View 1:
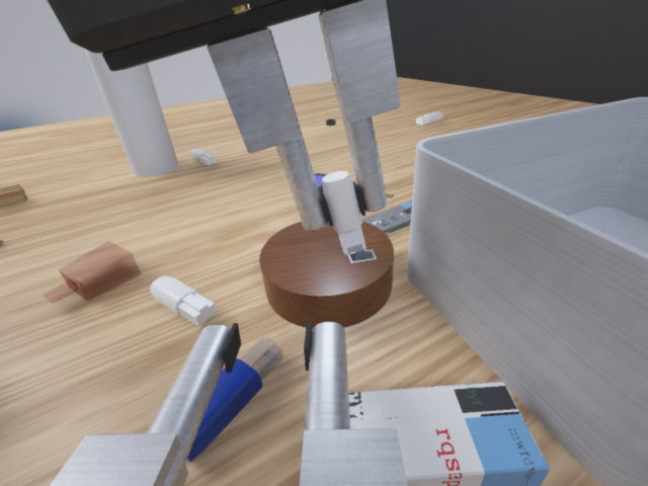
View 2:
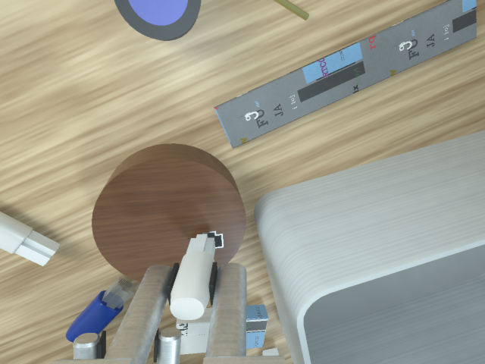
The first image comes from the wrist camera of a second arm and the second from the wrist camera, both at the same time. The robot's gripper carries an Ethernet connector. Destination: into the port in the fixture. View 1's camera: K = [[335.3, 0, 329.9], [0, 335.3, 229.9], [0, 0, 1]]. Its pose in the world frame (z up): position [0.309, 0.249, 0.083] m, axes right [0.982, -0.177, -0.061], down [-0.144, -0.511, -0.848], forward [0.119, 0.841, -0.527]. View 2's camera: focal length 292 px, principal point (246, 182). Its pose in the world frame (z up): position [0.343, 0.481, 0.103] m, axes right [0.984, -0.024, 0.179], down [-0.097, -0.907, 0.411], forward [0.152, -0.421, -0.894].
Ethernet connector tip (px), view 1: (354, 248)
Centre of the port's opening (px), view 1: (361, 256)
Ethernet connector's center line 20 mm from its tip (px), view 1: (345, 216)
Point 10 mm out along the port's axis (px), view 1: (361, 240)
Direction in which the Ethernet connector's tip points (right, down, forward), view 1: [0.25, 0.83, 0.50]
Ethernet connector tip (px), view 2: (203, 243)
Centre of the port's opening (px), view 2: (210, 242)
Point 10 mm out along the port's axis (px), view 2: (211, 254)
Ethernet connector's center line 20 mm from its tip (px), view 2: (196, 269)
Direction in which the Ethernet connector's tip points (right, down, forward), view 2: [0.01, -0.38, 0.92]
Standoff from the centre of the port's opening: 3.7 mm
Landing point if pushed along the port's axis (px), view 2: (203, 239)
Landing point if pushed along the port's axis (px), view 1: (354, 254)

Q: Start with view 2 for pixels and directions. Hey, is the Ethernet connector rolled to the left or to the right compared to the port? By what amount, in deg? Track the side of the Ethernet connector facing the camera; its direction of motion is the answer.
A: Left, 1°

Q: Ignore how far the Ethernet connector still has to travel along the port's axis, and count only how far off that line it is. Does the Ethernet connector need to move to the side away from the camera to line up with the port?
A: Yes

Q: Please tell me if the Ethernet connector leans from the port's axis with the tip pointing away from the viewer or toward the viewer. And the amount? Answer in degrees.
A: Away, 3°

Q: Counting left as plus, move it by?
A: -3.4 mm

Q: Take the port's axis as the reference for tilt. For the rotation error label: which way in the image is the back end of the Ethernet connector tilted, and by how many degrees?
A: Left, 11°

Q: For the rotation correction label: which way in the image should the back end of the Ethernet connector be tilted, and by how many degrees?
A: Right, 11°
